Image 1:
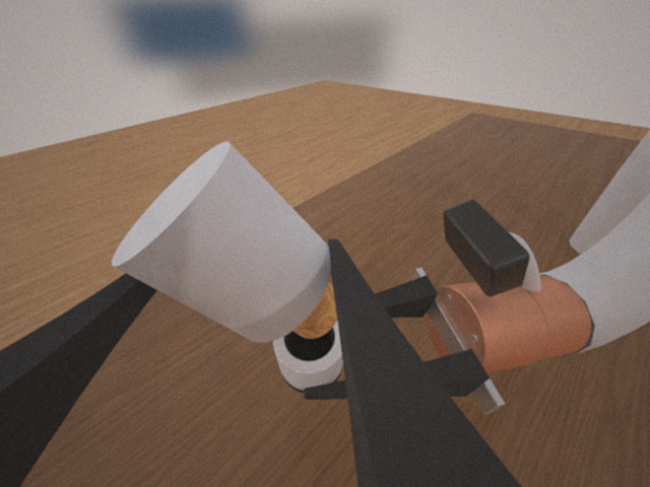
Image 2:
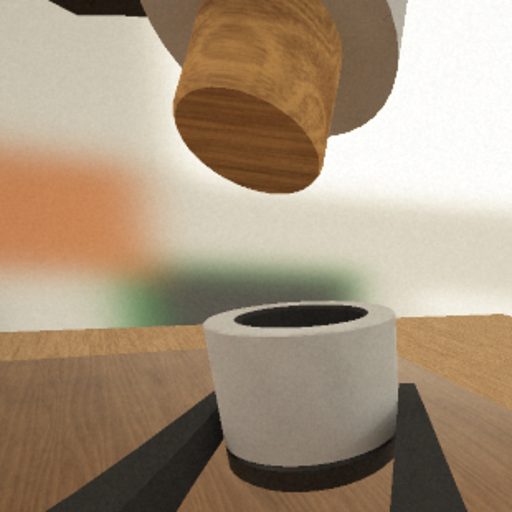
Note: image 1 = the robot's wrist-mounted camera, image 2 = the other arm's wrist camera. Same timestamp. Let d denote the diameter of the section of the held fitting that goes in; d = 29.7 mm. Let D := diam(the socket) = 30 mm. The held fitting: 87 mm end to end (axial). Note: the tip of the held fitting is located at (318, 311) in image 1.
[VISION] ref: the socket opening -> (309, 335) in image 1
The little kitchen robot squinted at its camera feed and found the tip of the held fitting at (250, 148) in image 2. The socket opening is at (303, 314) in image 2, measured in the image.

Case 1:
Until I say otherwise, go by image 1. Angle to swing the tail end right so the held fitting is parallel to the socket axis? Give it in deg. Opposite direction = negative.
34
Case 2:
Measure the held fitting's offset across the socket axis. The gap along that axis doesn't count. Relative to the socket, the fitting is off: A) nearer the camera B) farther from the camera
A
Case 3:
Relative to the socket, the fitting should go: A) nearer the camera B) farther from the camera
B
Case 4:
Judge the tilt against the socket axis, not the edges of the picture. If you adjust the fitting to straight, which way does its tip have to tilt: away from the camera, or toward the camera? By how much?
Away from the camera, 4 degrees
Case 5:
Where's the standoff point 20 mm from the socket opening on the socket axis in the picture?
(308, 319)
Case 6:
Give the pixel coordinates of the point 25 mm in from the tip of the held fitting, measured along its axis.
(287, 288)
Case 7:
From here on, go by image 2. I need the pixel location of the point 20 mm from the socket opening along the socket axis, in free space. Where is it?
(293, 227)
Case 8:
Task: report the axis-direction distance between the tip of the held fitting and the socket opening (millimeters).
35.4
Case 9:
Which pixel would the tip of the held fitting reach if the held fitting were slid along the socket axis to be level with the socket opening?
(273, 319)
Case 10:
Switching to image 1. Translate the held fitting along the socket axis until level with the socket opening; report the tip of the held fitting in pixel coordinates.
(319, 342)
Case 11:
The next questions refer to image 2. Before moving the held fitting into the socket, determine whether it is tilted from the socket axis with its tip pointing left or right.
Left
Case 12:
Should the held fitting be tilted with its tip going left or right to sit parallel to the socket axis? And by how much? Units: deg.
16° right
